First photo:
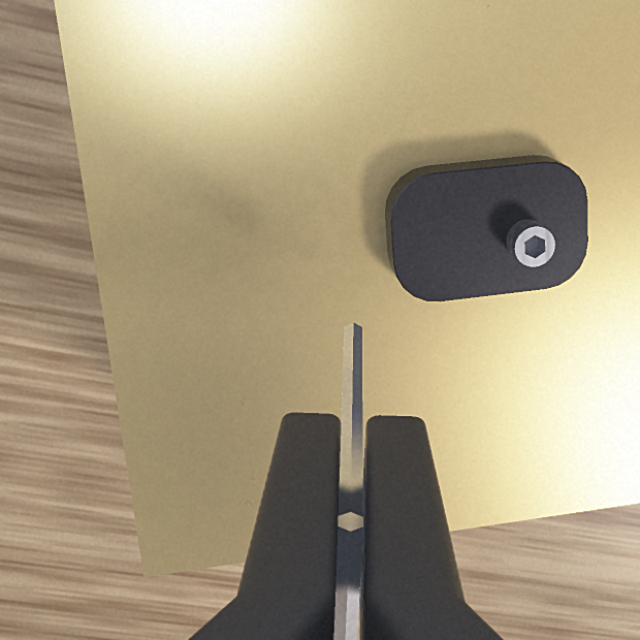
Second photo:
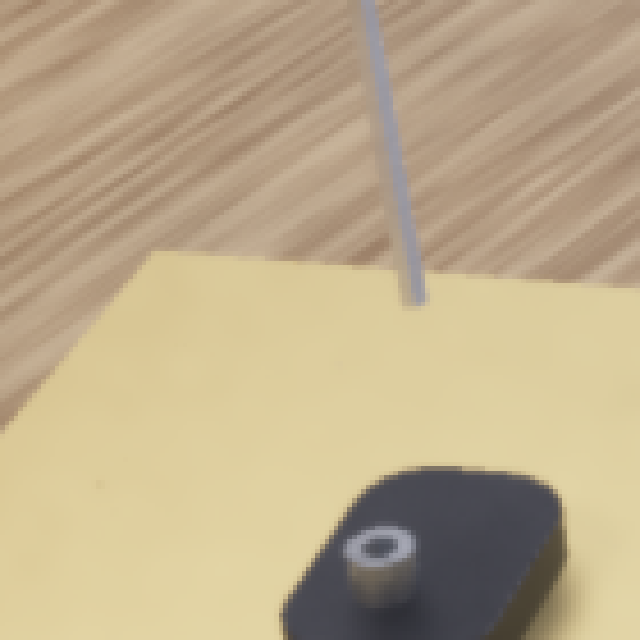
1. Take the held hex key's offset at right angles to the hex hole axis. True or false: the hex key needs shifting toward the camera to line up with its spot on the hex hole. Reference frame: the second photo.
True

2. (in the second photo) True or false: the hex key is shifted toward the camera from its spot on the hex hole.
False

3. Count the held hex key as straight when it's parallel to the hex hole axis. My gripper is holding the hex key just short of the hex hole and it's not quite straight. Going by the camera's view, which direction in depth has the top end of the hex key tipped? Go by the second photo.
Away from the camera

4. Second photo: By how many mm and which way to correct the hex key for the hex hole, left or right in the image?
7.1 mm left

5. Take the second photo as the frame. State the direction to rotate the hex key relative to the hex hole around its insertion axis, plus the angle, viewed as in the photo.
counterclockwise, 5.9°

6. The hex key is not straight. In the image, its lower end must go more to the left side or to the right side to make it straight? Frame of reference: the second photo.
left

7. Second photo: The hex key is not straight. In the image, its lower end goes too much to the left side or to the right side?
right
